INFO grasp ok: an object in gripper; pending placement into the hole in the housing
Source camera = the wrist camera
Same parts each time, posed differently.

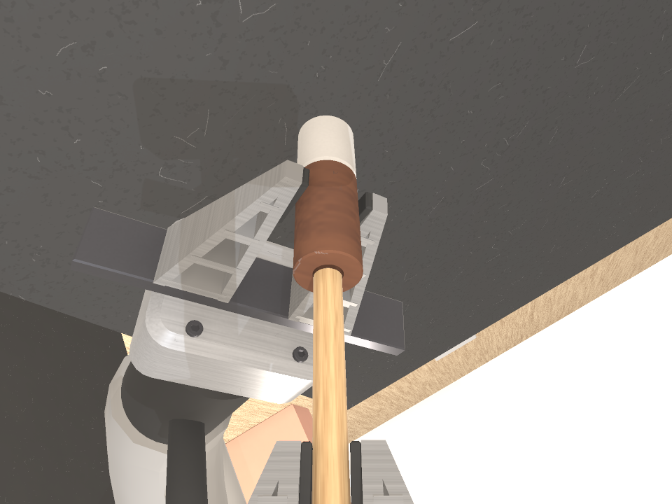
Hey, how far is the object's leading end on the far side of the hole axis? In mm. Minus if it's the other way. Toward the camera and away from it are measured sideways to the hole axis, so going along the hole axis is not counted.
-0.1
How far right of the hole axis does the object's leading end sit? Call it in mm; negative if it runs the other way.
-0.1
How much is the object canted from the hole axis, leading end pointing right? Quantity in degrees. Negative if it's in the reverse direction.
0
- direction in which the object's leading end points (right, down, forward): [-0.02, -0.75, 0.66]

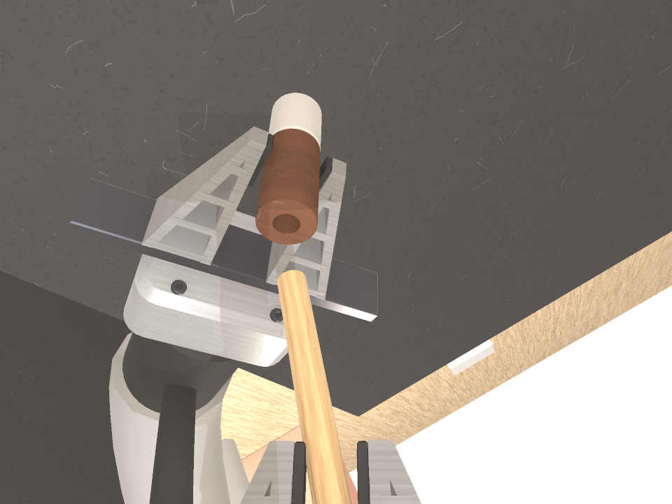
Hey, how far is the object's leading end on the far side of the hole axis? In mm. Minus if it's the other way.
-3.4
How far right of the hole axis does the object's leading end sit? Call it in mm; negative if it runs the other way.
2.2
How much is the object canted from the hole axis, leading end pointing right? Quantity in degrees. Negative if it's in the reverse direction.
-12
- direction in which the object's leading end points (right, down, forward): [-0.19, -0.74, 0.64]

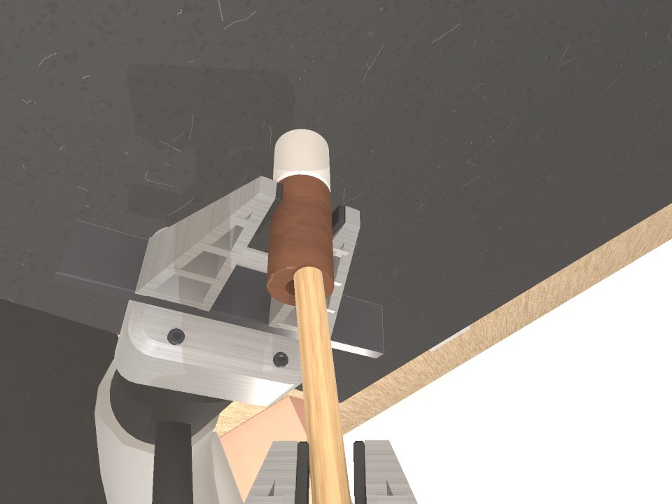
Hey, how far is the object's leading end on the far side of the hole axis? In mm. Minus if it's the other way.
-6.5
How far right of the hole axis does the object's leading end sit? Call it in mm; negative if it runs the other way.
1.6
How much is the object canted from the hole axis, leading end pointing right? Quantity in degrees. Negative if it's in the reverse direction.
-5
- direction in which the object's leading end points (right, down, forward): [-0.12, -0.76, 0.64]

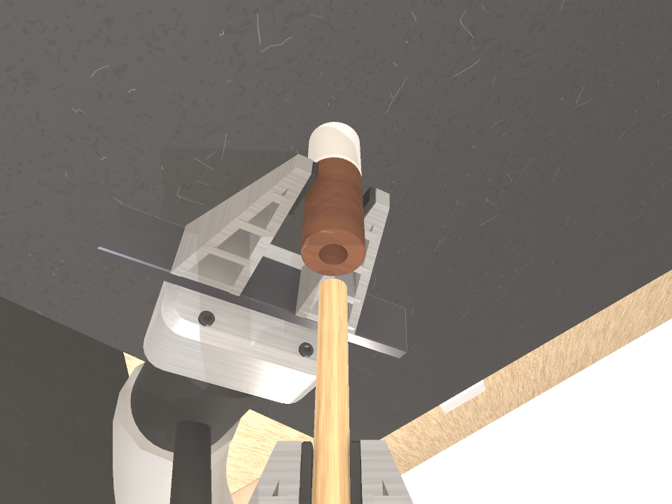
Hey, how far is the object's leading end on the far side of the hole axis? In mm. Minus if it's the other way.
0.0
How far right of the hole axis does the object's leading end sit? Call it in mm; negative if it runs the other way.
0.0
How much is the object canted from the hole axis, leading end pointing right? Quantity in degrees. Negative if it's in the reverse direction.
0
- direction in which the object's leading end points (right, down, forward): [0.00, -0.68, 0.73]

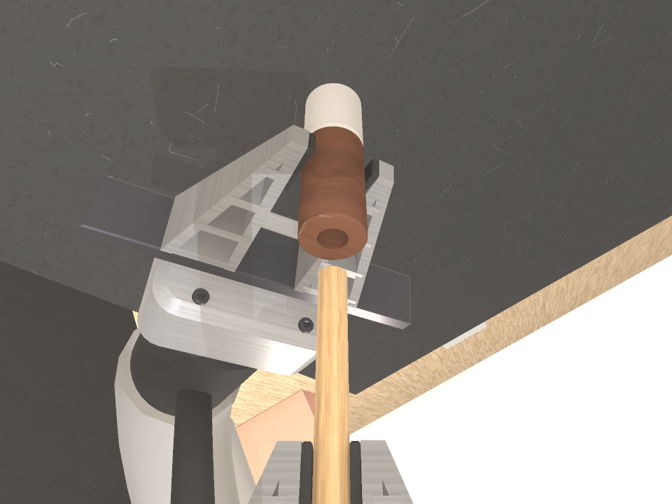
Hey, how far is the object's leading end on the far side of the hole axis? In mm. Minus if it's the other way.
4.3
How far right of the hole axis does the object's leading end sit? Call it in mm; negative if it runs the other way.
0.0
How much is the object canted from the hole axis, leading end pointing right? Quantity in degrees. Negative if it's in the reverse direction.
0
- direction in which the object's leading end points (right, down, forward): [0.00, -0.77, 0.64]

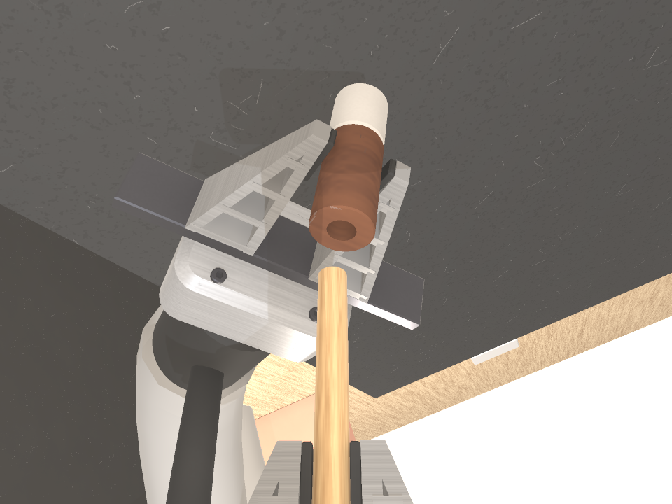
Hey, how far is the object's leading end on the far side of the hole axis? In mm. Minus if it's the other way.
1.8
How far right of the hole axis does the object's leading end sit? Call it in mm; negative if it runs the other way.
-0.5
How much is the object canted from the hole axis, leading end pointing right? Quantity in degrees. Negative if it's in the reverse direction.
-7
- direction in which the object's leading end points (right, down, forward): [0.00, -0.76, 0.65]

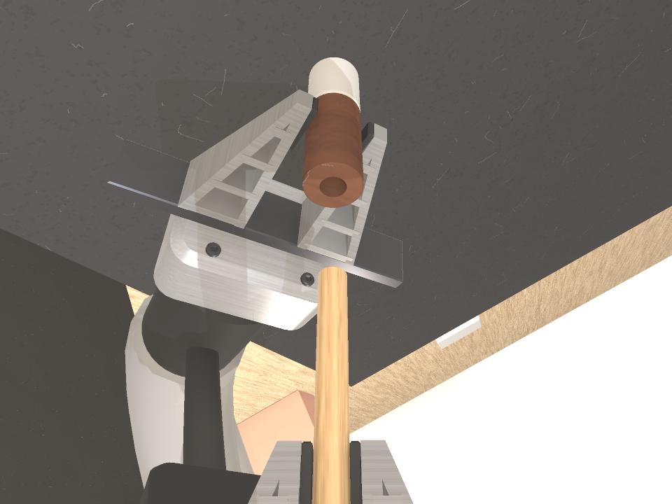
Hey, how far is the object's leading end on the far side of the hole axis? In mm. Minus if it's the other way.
0.0
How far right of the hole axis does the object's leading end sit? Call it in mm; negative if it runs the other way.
0.0
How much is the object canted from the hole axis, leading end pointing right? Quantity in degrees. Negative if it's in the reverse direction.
0
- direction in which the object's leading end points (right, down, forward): [0.00, -0.76, 0.65]

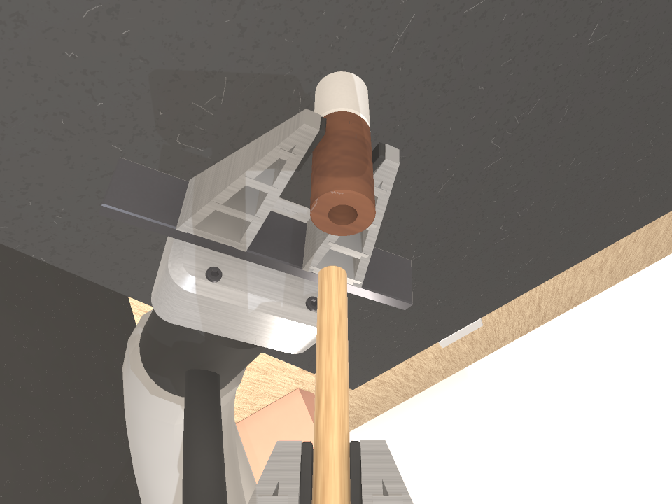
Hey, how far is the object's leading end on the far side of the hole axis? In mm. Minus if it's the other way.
1.9
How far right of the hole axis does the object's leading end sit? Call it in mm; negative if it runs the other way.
-2.4
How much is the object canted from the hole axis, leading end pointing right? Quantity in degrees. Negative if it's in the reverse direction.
0
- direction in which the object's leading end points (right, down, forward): [0.00, -0.77, 0.64]
